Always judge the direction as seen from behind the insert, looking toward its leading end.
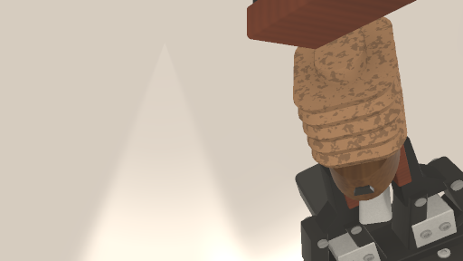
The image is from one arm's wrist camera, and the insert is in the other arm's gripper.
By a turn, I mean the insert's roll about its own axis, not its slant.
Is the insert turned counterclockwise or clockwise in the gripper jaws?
Counterclockwise
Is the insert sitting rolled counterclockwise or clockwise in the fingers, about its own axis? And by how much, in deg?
Counterclockwise, 23°
